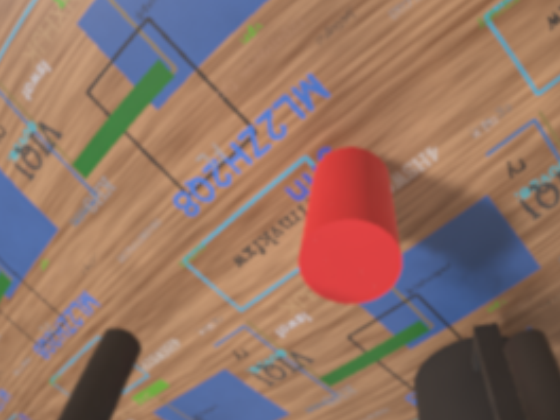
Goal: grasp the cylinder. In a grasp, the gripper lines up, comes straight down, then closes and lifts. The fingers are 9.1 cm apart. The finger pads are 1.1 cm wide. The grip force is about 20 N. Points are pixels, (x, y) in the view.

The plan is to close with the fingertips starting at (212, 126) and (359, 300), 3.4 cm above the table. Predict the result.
A finger catches its edge, and pushes it aside.
